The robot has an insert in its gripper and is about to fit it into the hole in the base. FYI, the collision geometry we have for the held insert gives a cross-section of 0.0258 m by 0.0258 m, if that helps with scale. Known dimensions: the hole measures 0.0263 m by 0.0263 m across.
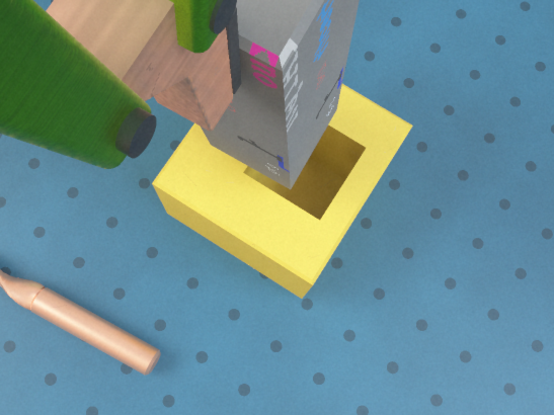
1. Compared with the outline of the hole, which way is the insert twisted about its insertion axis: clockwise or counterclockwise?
It's twisted counterclockwise.
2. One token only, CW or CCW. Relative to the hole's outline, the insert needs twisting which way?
CW
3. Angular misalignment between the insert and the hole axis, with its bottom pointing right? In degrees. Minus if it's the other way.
4
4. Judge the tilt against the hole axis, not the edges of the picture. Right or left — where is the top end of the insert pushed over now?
It is pushed over to the left.
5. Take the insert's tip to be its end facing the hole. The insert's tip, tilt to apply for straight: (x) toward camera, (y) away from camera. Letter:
x
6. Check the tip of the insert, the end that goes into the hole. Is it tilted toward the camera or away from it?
Away from it
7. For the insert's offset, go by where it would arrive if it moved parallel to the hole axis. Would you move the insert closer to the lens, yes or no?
Yes
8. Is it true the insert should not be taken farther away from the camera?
Yes
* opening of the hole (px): (305, 160)
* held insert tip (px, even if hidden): (273, 128)
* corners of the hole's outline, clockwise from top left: (290, 102), (366, 147), (319, 220), (243, 172)
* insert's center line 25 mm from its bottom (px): (269, 100)
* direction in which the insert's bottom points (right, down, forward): [0.06, 0.09, 0.99]
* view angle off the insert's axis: 16 deg
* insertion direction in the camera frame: [-0.02, 0.20, 0.98]
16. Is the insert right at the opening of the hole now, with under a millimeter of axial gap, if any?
no
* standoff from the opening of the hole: 8 mm
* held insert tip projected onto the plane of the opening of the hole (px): (272, 139)
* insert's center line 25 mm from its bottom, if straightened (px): (278, 89)
